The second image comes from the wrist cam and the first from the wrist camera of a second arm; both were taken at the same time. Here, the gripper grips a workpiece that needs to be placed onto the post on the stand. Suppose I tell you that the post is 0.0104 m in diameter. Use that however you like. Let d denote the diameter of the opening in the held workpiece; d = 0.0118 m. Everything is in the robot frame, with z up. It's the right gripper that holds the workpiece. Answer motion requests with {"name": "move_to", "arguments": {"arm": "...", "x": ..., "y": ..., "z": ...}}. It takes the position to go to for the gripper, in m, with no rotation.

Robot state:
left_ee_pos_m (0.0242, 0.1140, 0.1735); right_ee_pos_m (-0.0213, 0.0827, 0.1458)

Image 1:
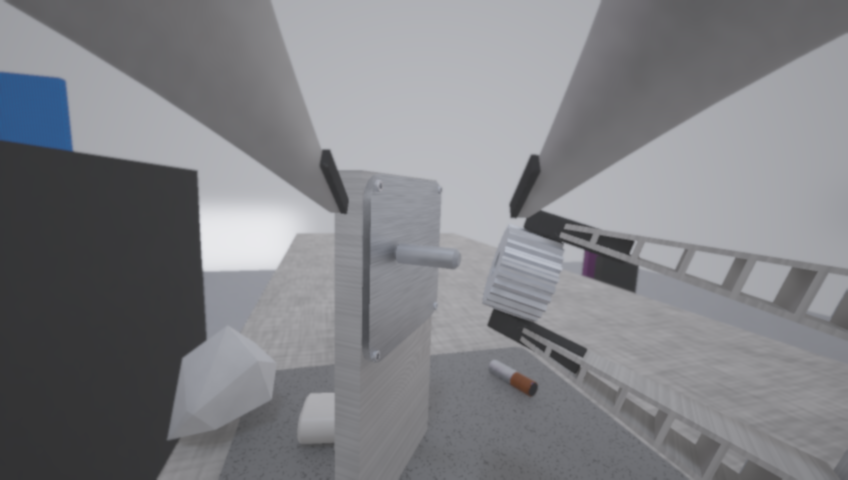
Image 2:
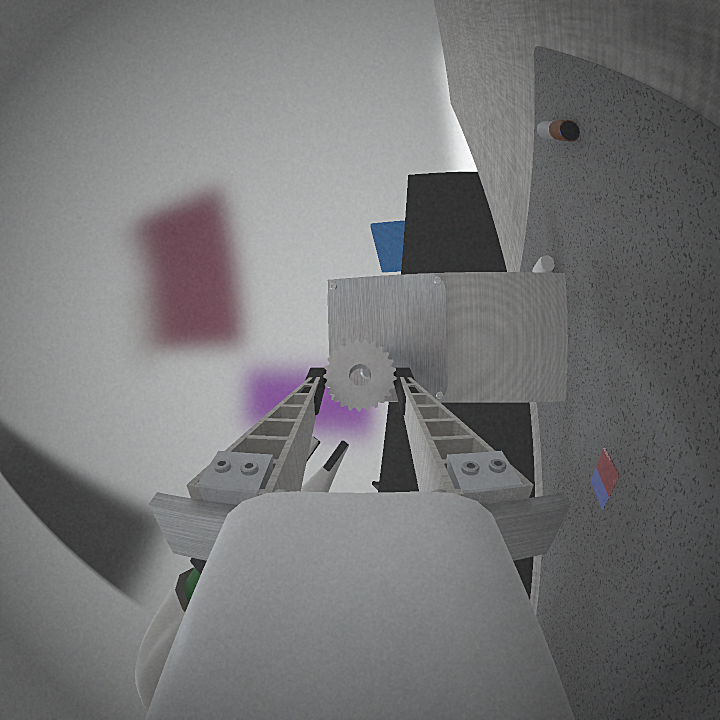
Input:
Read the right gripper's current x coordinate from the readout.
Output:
-0.0213
